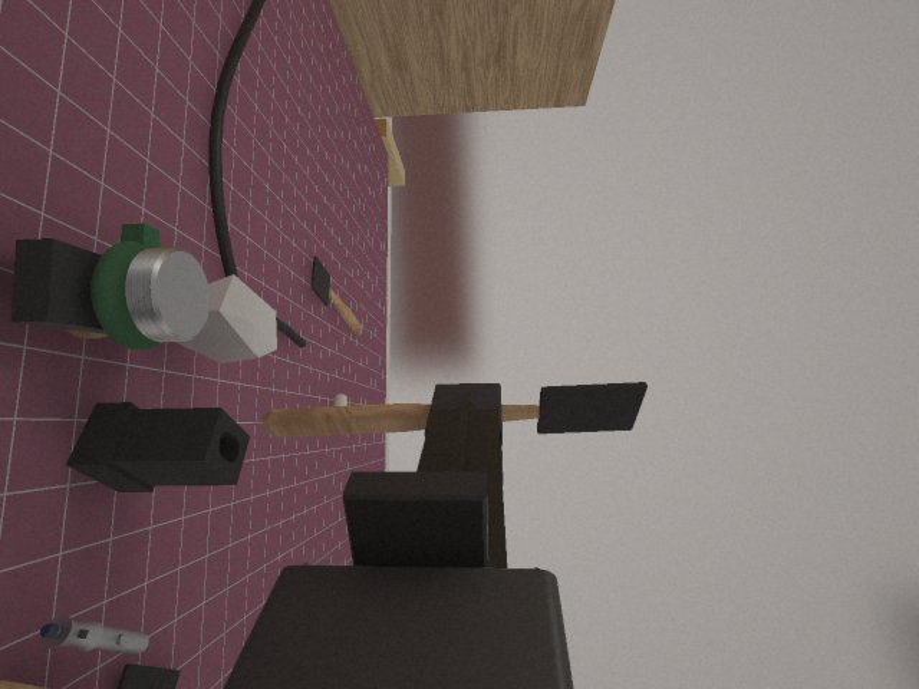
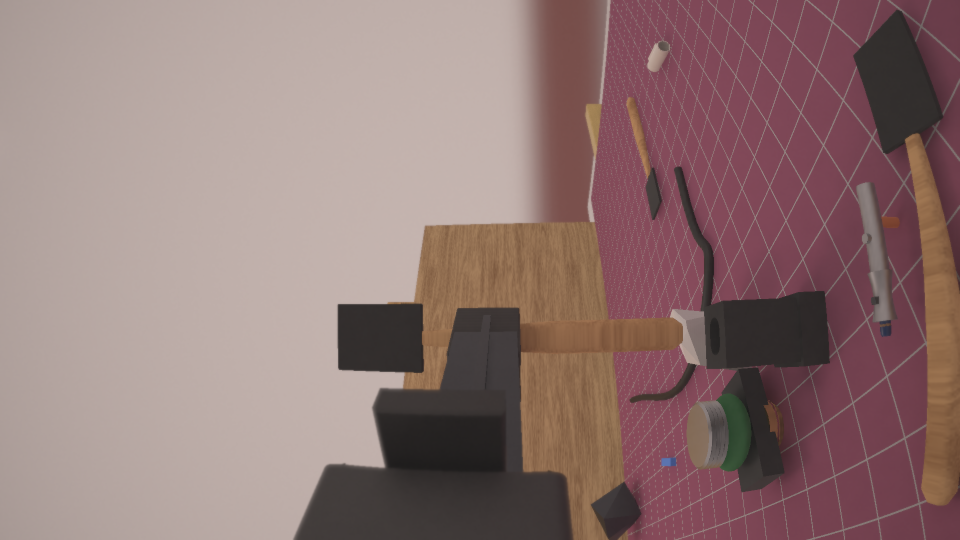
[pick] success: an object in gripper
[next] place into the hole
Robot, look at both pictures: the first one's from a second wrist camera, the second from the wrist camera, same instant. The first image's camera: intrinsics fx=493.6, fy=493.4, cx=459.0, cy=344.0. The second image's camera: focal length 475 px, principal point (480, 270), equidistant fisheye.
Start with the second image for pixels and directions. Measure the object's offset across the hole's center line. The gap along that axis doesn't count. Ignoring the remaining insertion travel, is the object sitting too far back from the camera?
Yes.

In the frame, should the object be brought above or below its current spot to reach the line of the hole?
Below

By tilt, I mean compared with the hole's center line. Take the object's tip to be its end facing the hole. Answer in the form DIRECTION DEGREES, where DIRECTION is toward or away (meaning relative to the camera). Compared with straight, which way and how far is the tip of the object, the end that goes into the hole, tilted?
toward 1.9
